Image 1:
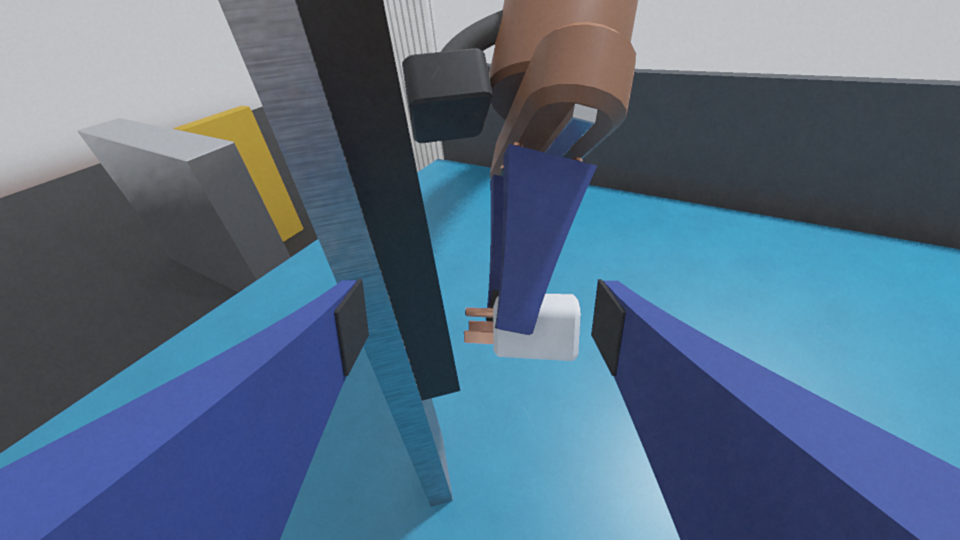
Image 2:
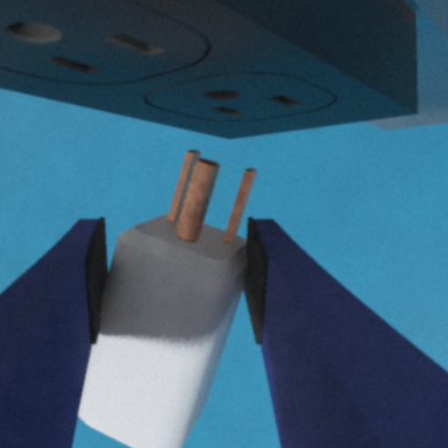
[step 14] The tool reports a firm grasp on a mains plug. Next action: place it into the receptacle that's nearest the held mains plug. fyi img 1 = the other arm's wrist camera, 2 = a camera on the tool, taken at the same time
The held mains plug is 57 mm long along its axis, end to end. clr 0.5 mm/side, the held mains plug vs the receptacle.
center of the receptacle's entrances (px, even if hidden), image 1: (444, 314)
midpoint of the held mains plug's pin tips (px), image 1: (466, 322)
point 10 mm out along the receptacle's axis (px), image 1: (462, 310)
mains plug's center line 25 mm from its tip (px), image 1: (513, 324)
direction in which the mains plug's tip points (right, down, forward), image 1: [-0.99, -0.02, 0.16]
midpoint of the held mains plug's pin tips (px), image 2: (216, 159)
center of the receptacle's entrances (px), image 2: (240, 101)
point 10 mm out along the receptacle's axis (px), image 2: (240, 154)
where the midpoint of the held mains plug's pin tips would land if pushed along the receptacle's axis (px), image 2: (216, 108)
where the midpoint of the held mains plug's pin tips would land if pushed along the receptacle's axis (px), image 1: (447, 326)
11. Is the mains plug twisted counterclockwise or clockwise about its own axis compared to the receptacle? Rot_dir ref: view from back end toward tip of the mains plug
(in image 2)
clockwise
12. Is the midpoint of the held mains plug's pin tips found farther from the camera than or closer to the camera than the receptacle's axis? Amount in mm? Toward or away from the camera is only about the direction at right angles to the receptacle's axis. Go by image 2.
5.8 mm farther
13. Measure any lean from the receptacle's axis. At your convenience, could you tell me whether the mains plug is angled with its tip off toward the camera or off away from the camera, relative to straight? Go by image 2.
Toward
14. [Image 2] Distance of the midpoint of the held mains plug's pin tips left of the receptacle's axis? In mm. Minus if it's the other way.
4.6
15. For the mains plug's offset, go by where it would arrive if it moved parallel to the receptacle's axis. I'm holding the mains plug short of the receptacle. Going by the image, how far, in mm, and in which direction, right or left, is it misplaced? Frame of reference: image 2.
4.6 mm, left
